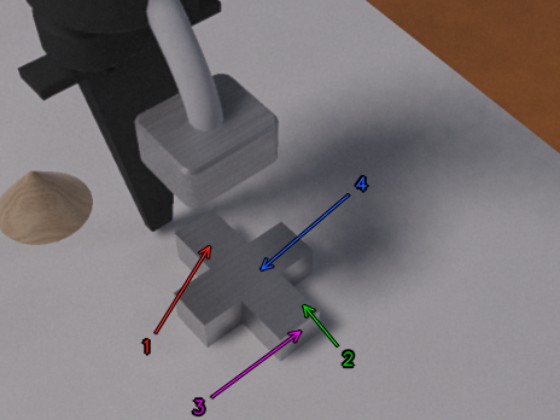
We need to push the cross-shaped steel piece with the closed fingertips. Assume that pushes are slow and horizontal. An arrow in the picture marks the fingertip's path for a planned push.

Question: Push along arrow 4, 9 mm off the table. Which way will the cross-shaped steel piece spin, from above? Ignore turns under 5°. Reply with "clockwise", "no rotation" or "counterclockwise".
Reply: no rotation
